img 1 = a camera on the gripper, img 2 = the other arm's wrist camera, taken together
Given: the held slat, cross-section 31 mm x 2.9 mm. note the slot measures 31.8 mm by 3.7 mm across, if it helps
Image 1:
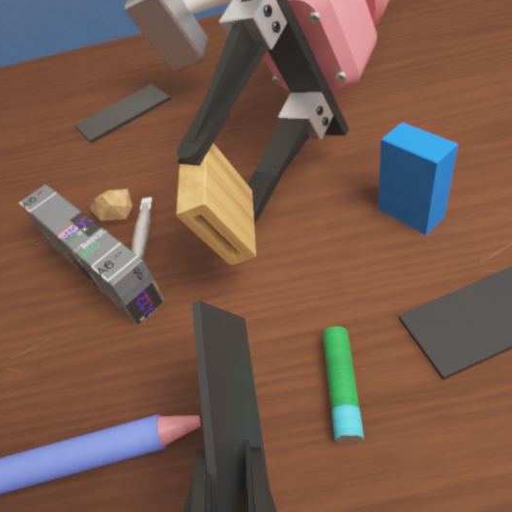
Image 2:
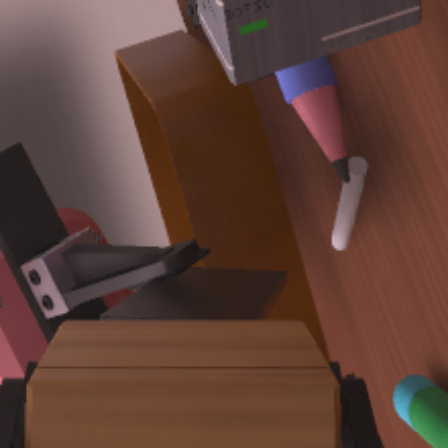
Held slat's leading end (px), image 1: [220, 310]
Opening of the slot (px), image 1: [218, 237]
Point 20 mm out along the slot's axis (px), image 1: [219, 282]
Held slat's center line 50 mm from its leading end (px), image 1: [239, 473]
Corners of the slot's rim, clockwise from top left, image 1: [192, 217], [200, 214], [242, 255], [234, 257]
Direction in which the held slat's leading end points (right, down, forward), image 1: [-0.14, -0.88, 0.46]
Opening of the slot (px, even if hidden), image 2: [183, 361]
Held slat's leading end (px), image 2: [174, 327]
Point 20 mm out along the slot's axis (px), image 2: [183, 334]
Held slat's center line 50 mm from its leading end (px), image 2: [216, 287]
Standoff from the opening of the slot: 32.6 mm
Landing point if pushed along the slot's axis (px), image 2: [173, 370]
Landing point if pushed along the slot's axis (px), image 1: [219, 234]
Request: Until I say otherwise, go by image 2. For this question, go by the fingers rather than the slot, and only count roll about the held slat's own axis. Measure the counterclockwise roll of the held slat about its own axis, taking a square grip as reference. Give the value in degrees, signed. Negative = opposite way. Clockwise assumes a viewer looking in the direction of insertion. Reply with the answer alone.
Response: 30.0
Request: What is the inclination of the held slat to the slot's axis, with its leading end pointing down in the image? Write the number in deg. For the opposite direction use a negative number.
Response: -0.7
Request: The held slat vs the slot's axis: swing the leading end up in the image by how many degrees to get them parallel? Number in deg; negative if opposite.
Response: -0.7
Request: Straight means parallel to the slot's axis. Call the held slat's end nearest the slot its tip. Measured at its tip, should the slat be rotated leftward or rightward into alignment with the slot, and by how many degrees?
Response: Rightward, 11.3°
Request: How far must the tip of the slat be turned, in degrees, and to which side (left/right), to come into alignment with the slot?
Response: 11.3 degrees, right
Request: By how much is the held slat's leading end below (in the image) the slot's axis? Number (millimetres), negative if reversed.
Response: 1.4
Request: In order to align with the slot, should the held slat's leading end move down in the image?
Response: No
